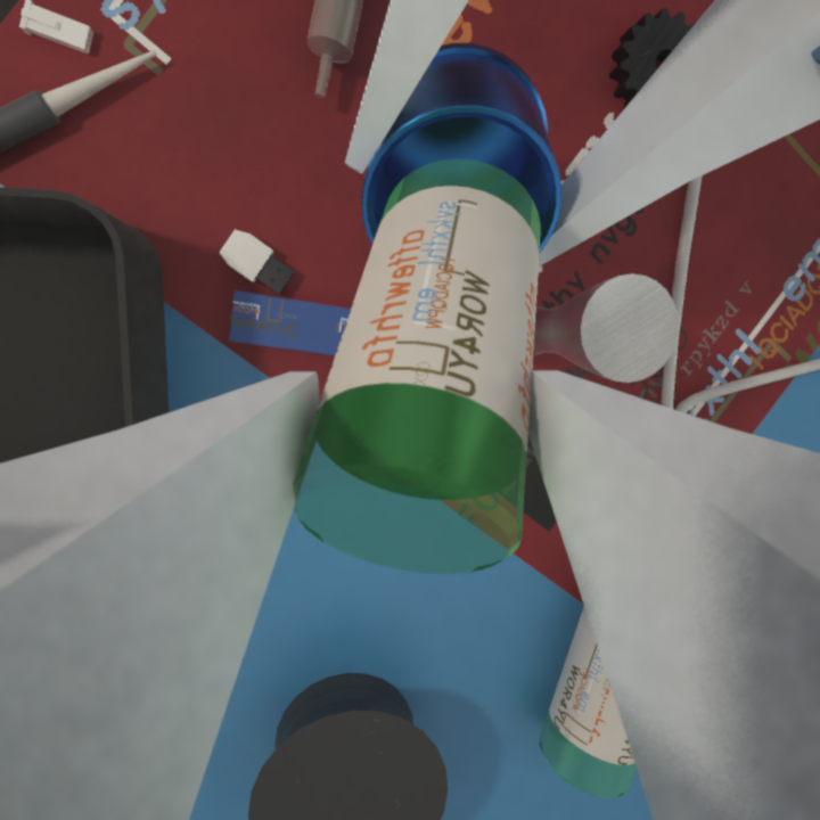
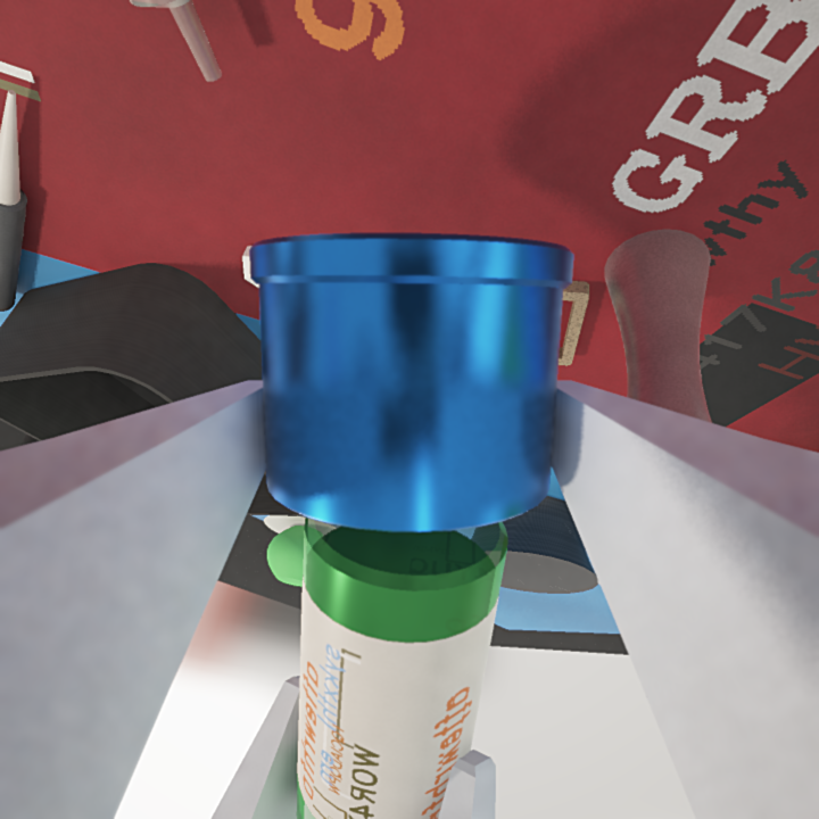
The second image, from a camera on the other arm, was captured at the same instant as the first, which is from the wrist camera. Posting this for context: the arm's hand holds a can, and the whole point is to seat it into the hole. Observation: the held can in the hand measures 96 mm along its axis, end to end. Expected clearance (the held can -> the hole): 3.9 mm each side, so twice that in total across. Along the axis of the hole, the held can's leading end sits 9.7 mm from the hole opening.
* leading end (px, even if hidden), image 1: [461, 229]
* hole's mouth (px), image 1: [460, 212]
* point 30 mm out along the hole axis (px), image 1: [464, 270]
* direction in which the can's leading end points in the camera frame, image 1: [0.17, -0.80, 0.57]
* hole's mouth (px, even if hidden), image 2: [408, 474]
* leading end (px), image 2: [407, 516]
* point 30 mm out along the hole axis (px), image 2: [407, 598]
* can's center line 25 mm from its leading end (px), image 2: [398, 605]
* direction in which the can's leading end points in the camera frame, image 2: [0.09, -0.93, -0.35]
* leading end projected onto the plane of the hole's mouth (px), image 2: [408, 474]
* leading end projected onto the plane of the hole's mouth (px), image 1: [460, 212]
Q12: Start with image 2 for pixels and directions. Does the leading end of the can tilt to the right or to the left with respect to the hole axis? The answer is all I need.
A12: right
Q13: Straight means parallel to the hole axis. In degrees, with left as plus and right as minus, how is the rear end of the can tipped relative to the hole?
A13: +4°
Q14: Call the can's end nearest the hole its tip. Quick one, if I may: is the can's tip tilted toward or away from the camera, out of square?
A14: Toward
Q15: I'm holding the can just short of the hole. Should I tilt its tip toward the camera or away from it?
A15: Away from the camera.
